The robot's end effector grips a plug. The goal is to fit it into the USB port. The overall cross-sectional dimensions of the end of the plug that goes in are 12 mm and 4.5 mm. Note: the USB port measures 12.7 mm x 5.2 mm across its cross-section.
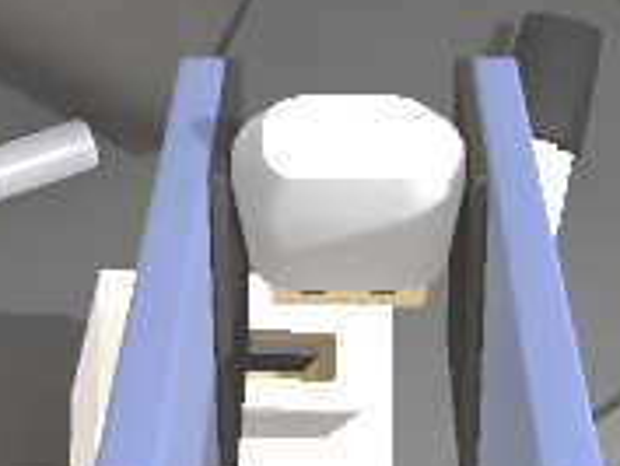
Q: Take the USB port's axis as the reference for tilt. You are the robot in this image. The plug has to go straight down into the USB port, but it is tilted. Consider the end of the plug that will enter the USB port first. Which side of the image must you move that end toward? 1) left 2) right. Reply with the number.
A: 1
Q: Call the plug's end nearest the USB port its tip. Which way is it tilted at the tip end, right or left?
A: right
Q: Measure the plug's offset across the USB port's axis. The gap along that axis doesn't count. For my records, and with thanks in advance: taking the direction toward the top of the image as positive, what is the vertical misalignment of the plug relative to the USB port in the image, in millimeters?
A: -1 mm
